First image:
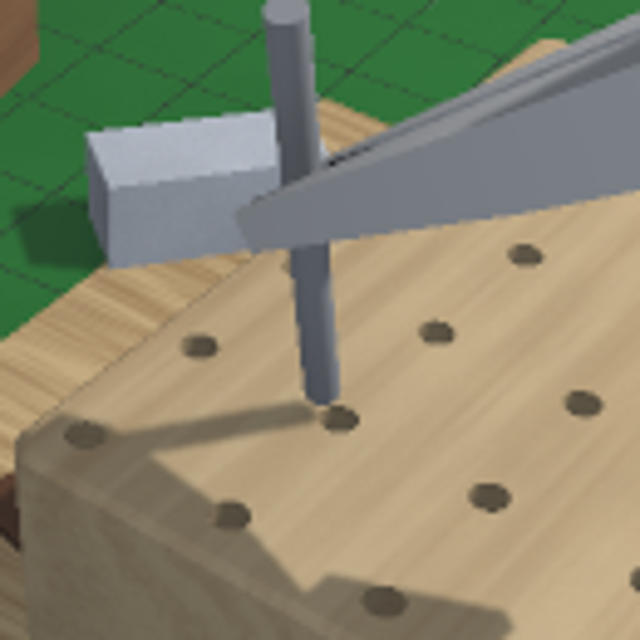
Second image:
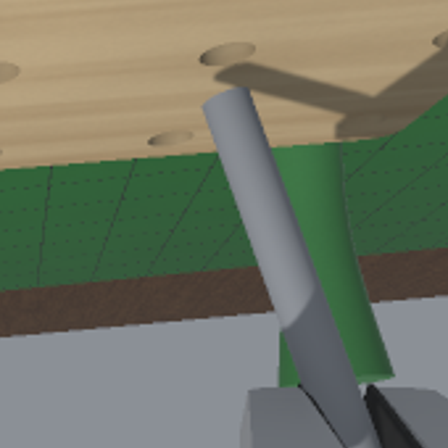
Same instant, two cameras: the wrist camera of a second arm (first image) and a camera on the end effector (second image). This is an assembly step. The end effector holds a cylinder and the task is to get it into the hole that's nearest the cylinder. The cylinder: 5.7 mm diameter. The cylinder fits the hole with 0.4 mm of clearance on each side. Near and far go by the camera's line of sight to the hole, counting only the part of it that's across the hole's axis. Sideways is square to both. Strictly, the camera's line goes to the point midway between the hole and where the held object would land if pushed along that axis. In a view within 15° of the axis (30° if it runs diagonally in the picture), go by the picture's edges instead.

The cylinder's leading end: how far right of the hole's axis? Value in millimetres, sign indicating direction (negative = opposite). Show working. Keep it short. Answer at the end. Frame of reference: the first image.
Tip at [322, 391], hole at [338, 419]
Gap along the axis ≈ 4.1 mm
Pushed straight in, it lands at [320, 410]
Its miss has a component of 18.5 px left
Scale that way ≈ 6.4 px/mm
Offset = 18.5 / 6.4 = 2.9 mm
So: -2.9
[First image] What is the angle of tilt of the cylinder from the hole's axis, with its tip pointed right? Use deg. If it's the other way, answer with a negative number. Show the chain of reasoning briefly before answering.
Tip at [322, 391]
50 mm back along its center line: [299, 152]
If it were straight, that would be at [345, 112]
The difference has a component of 41.3 px left
At about 7.45 px/mm, that's 41.3 / 7.45 = 5.5 mm
Its rear end leans asin(5.5 / 50) = 6° that way, so its tip points right
So: 6
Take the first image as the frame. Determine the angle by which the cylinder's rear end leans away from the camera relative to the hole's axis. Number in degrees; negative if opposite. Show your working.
Tip at [322, 391]
50 mm back along its center line: [299, 152]
If it were straight, that would be at [345, 112]
The difference has a component of 36.4 px toward the camera
At about 4.12 px/mm, that's 36.4 / 4.12 = 8.8 mm
Its rear end leans asin(8.8 / 50) = 10° that way, so its tip points away from the camera
So: -10
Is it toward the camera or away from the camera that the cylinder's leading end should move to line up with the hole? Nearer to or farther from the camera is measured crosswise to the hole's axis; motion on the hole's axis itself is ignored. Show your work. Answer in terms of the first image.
The first image: tip at [322, 391], hole at [338, 419]
The second image: tip at [225, 98], hole at [227, 54]
Let g be the gap along the axis, d the offset away from the first image's camera, and s the offset to the right in the first image
s ≈ -2.9 mm
In the first image it looks 4.1 mm out along the axis: 0.75 g + 0.66 d = 4.1
In the second image it looks -0.9 mm across the axis (right is positive): -0.97 d - 0.23 s = -0.9
Solving: g = 4.0 mm, d = 1.6 mm
So: toward
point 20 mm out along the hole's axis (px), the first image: [347, 318]
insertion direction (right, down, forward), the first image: [-0.05, 0.69, 0.72]
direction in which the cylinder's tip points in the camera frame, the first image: [0.07, 0.55, 0.83]
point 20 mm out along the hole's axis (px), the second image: [249, 217]
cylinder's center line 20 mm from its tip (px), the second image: [281, 251]
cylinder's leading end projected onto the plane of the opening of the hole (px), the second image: [220, 66]
